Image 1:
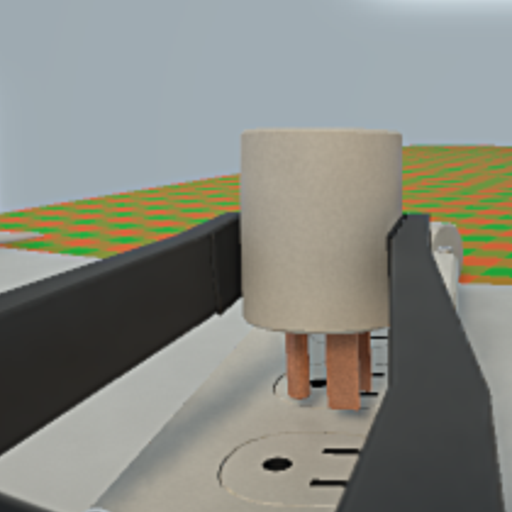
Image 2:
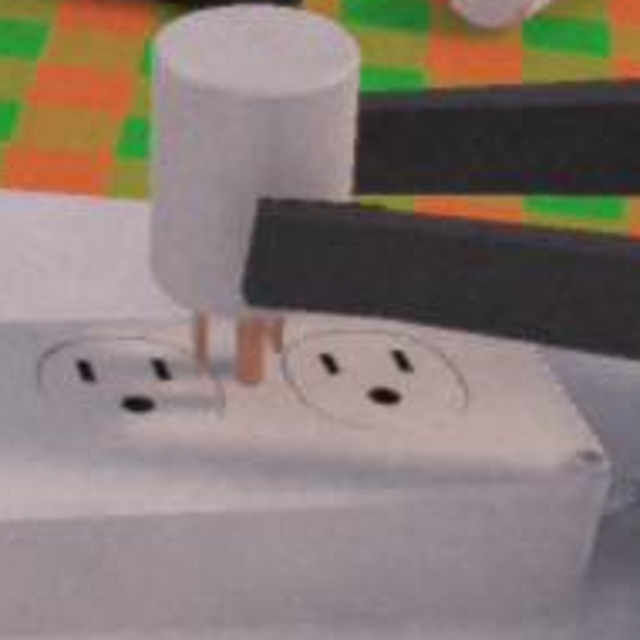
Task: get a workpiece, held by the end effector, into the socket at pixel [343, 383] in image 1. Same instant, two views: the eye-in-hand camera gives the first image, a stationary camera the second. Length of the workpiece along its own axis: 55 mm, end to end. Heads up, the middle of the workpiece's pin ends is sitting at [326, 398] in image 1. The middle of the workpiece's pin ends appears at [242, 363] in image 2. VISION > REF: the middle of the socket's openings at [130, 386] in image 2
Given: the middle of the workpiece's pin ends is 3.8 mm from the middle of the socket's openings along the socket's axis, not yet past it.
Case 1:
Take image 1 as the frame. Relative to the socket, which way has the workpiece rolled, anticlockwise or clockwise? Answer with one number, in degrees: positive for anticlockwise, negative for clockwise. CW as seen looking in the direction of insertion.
-3.5
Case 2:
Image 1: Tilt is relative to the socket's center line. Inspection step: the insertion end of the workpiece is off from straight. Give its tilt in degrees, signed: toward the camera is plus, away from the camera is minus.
4.8°
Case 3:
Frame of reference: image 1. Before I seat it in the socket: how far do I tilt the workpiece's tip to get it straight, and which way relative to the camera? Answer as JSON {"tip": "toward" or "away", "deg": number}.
{"tip": "away", "deg": 4.8}
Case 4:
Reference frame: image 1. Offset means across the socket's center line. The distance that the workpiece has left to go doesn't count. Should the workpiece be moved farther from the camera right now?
Yes
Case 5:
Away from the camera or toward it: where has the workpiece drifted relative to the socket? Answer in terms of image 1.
Toward it
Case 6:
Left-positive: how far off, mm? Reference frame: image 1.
3.9 mm
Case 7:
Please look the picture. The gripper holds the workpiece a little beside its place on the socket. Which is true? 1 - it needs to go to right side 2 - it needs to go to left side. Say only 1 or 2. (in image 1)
1
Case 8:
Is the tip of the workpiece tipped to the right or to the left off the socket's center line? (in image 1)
left
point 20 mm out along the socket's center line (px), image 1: [338, 300]
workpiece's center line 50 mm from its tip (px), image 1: [322, 154]
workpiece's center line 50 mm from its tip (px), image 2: [254, 75]
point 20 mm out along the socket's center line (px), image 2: [142, 276]
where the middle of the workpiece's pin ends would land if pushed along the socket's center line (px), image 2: [239, 383]
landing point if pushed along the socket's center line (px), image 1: [328, 415]
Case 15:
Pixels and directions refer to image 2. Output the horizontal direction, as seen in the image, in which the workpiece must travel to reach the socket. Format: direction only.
left
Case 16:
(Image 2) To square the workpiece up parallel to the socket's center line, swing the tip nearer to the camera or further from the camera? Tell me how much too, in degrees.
nearer, 0.7°
